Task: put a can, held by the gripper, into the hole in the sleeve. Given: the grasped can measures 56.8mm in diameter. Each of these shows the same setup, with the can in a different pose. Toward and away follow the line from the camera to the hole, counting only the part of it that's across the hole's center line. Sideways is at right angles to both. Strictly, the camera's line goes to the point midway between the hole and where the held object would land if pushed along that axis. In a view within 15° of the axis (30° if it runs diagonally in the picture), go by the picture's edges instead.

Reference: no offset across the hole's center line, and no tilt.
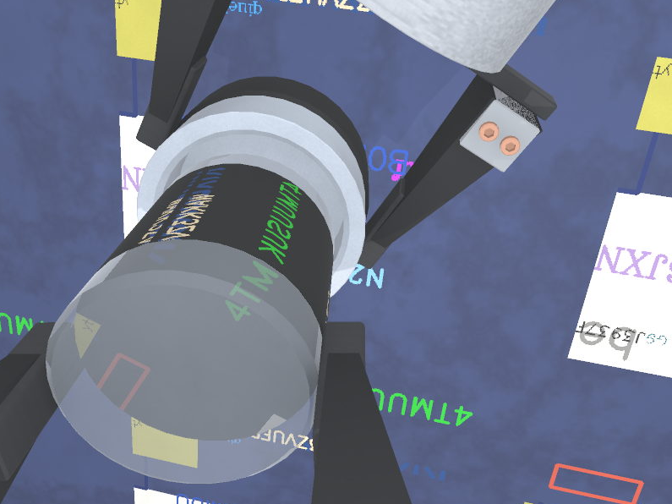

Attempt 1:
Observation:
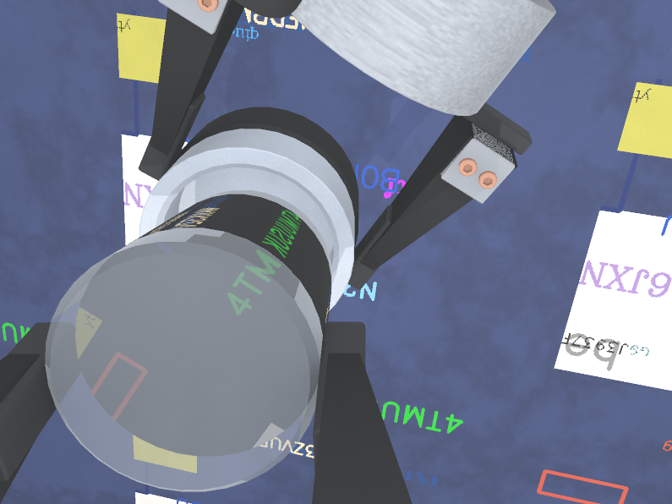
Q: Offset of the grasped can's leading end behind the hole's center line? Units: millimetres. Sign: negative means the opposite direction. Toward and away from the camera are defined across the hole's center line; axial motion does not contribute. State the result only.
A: -1

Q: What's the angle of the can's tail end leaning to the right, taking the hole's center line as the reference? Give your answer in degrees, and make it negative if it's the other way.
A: -4

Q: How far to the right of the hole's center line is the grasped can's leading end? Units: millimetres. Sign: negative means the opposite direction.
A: 3
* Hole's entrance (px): [247, 252]
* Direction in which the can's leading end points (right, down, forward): [-0.01, -0.26, 0.97]

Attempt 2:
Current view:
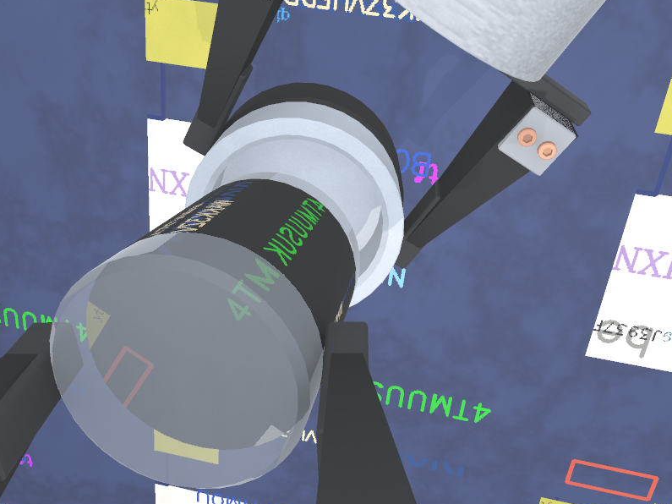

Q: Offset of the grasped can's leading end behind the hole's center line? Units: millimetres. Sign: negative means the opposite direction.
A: 4

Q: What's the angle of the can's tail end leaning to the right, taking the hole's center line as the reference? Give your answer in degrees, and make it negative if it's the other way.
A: -9

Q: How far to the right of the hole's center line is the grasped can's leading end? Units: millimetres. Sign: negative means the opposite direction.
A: -4
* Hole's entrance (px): [294, 227]
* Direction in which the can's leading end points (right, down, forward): [0.14, -0.36, 0.92]

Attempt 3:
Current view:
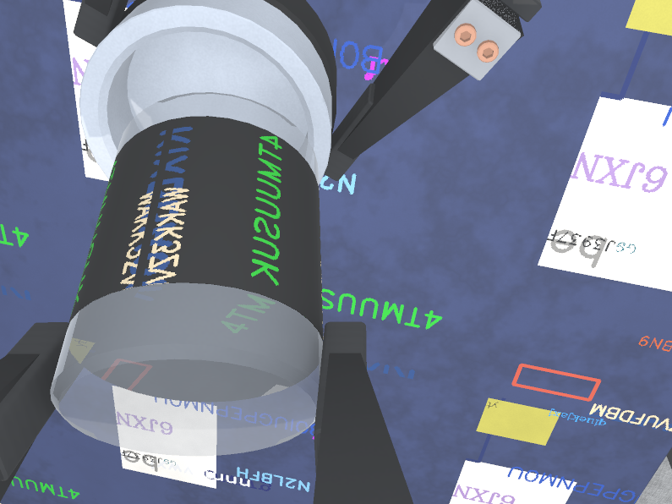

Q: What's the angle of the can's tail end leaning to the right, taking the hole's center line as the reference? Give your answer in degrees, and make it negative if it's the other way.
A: 8

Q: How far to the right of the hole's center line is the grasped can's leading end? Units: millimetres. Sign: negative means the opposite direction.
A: 7
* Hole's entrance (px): [208, 135]
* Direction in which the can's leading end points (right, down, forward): [-0.07, -0.80, 0.60]

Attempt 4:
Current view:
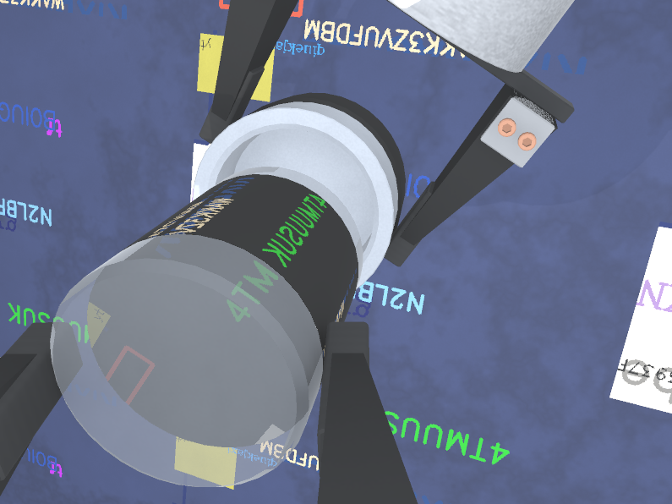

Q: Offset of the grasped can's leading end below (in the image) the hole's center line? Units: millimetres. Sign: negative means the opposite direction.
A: 4

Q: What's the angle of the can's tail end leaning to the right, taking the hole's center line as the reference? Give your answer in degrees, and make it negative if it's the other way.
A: -2

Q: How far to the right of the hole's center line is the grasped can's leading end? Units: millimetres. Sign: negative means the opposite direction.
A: 3
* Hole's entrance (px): [291, 213]
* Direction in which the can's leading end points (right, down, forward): [0.16, -0.39, 0.91]

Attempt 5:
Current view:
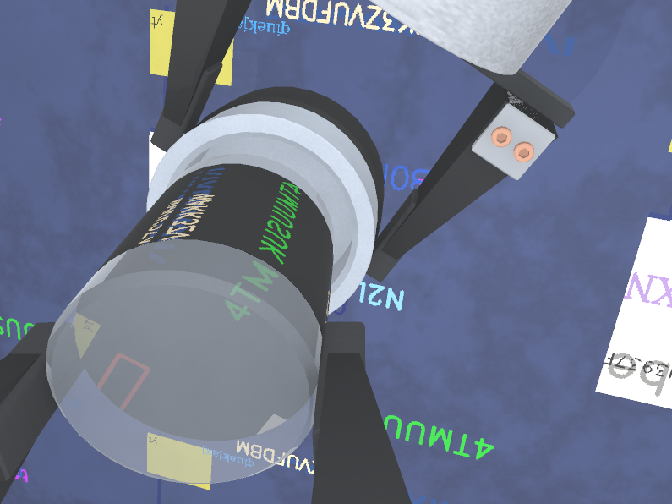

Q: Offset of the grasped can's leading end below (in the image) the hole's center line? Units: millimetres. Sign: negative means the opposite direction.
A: 0

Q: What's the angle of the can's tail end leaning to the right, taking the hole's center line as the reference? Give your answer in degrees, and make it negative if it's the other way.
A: 4

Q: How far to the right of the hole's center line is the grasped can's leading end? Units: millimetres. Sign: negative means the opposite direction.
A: -3
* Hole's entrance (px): [259, 231]
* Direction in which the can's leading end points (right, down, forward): [0.00, -0.47, 0.88]

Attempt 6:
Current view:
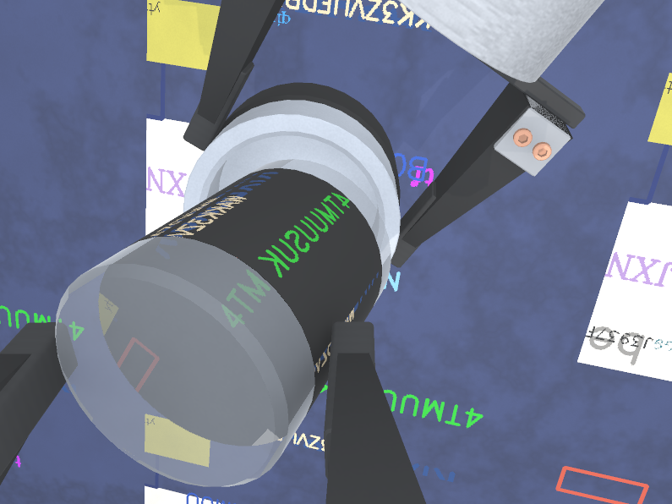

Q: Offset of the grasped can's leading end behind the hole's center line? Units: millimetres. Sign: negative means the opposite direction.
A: -4

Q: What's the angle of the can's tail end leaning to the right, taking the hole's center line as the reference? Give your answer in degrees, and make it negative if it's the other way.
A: -18

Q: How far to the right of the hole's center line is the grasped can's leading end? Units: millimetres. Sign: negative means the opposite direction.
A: 7
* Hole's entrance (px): [292, 223]
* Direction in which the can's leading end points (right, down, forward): [0.32, -0.43, 0.84]
